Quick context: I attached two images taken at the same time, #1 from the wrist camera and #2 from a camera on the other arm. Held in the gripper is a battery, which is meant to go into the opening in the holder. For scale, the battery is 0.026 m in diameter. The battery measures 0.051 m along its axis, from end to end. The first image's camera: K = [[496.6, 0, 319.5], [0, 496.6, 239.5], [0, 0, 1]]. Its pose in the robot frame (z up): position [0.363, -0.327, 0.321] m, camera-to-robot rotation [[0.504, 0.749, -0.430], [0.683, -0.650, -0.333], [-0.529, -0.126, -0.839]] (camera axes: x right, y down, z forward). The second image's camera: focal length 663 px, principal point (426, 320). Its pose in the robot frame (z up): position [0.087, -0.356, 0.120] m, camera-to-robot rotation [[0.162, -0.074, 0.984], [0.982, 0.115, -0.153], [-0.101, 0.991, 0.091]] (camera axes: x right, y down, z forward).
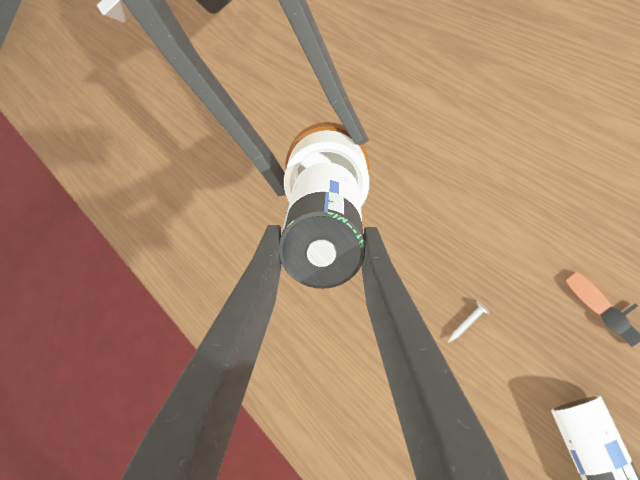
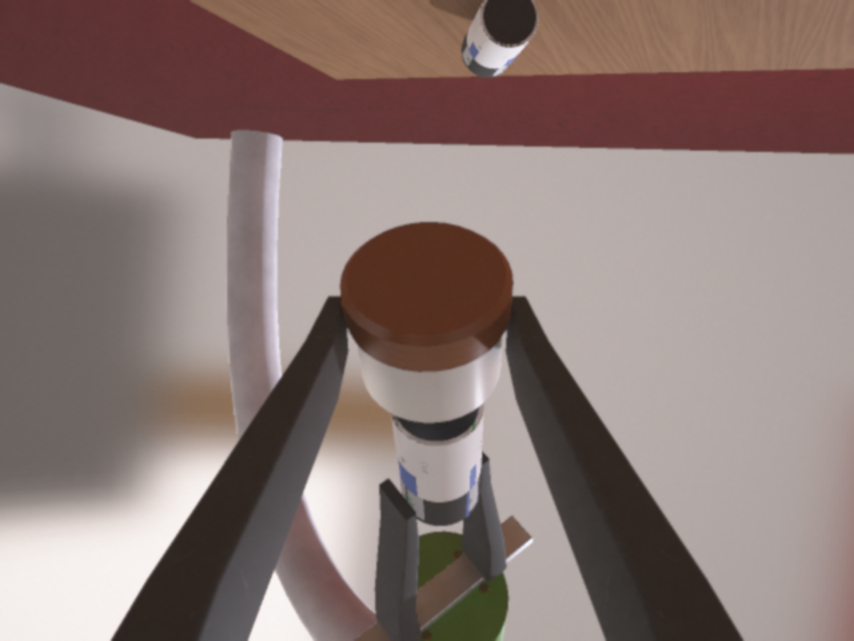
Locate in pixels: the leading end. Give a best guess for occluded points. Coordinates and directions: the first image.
(325, 194)
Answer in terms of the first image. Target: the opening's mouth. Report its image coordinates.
(326, 184)
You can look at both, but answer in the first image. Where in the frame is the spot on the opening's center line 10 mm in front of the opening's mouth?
(325, 192)
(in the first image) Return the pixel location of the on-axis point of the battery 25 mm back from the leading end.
(323, 219)
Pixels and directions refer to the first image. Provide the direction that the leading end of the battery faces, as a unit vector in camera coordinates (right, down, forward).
[0.04, -0.43, 0.90]
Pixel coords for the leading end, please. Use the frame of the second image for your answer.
(437, 404)
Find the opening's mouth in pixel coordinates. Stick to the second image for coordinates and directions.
(431, 364)
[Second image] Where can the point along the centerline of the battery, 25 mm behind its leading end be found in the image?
(438, 451)
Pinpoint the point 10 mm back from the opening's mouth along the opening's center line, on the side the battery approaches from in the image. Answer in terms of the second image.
(432, 386)
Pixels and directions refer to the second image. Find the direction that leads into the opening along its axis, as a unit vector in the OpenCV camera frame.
[-0.04, -0.66, -0.75]
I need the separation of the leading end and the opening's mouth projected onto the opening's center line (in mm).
16.6
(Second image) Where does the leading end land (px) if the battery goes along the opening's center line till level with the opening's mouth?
(435, 368)
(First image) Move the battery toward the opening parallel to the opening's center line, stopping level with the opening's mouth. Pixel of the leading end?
(326, 180)
